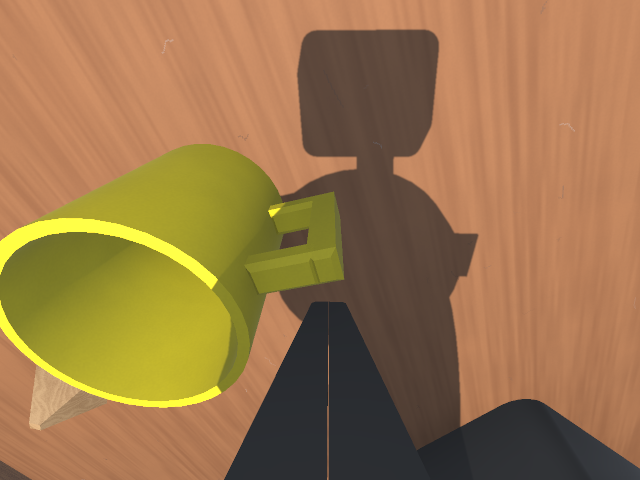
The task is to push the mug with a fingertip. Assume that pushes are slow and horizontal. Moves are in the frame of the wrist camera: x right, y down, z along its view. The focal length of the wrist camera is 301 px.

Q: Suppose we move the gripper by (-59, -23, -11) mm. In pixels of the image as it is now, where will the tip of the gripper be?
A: (95, 225)

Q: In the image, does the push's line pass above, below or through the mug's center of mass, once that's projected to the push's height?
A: Above it

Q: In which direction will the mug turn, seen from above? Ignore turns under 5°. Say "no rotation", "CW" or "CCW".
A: CCW
